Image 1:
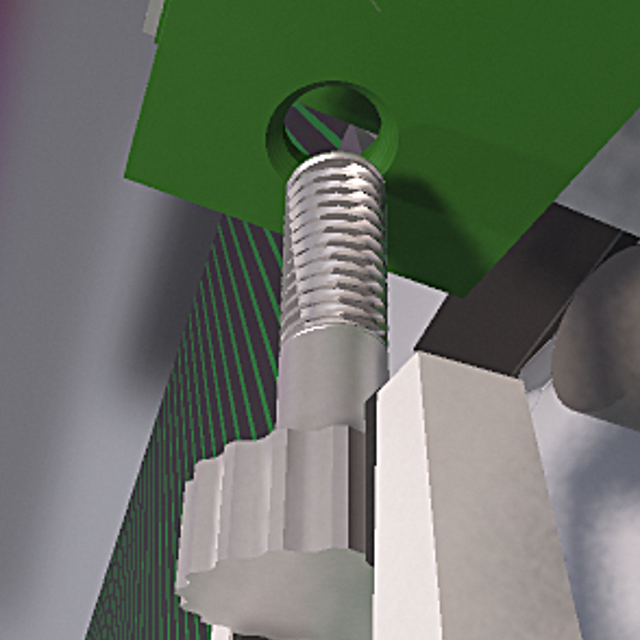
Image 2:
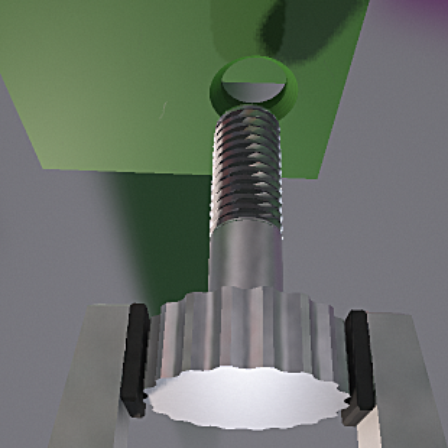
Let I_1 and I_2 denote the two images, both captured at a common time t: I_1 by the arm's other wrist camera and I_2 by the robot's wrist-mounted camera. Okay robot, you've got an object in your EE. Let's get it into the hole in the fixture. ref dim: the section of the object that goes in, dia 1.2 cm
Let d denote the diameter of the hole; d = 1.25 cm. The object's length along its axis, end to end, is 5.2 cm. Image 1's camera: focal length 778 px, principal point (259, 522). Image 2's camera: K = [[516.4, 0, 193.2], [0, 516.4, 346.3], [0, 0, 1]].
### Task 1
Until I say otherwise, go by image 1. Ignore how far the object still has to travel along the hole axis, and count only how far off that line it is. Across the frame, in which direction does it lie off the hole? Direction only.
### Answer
right

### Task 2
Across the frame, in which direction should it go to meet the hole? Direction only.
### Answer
left

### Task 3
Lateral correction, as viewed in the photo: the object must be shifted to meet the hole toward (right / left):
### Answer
Left

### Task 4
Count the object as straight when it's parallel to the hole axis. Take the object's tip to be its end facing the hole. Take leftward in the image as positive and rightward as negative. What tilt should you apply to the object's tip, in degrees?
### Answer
-2°

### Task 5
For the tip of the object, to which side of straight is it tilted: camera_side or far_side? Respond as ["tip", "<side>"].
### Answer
["tip", "camera_side"]

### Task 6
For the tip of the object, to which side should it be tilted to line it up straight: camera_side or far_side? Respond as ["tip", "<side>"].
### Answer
["tip", "far_side"]

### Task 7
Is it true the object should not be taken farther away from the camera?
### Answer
No

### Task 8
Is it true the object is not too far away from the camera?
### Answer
Yes
